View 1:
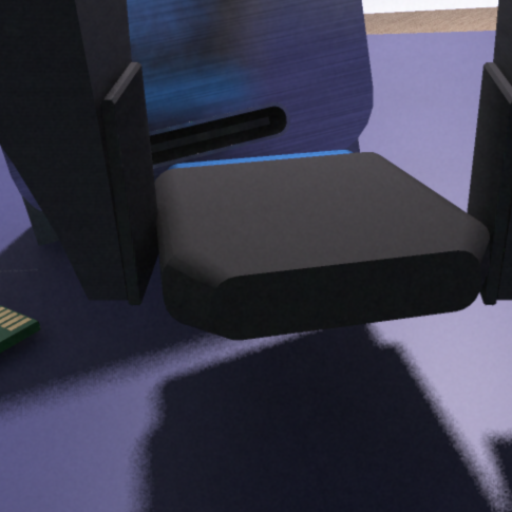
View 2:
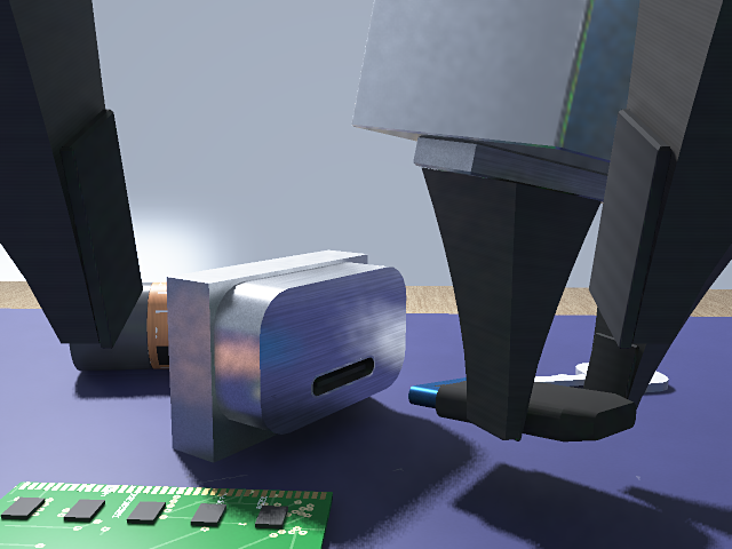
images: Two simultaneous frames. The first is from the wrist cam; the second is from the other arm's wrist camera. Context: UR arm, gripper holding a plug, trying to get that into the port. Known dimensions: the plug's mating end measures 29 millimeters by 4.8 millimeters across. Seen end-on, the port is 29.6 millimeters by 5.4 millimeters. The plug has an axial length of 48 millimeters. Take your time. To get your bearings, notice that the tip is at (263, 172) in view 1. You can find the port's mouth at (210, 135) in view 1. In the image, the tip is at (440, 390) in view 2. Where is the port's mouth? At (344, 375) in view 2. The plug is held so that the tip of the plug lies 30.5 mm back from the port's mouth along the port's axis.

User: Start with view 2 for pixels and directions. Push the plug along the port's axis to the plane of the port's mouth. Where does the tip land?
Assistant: (349, 370)
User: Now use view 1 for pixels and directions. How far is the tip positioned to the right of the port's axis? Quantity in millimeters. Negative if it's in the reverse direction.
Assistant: 2
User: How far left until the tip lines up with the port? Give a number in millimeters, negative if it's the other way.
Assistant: 2
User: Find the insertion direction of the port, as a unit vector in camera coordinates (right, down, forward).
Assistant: [-0.32, -0.34, 0.89]
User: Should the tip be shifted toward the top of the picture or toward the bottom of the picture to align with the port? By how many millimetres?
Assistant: Down, 1 mm
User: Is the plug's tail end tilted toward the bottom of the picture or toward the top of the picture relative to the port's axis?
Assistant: Up
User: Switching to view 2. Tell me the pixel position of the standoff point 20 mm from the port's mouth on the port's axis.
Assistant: (402, 388)
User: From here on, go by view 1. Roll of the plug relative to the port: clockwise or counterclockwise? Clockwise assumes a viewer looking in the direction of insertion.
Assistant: Clockwise
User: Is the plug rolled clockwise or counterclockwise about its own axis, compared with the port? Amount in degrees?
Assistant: Clockwise, 8 deg
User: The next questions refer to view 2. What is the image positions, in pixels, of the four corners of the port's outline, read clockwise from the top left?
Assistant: (312, 378), (373, 355), (373, 372), (312, 397)
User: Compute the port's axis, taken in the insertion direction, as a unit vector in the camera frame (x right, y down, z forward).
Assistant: [-0.82, -0.10, 0.57]
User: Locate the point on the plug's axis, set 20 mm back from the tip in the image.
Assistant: (505, 401)
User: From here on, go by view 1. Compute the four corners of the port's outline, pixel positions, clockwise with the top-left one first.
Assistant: (128, 140), (283, 103), (288, 131), (135, 169)
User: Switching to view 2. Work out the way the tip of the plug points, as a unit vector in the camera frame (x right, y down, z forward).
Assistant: [-0.76, -0.04, 0.65]
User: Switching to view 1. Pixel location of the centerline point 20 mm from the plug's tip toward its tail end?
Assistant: (289, 208)
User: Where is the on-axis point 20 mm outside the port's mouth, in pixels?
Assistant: (235, 164)
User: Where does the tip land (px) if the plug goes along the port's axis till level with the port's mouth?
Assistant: (220, 127)
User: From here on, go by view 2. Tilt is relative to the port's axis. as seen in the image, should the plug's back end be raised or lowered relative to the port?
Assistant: it should be lowered.
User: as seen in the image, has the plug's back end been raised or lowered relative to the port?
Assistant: it's been raised.
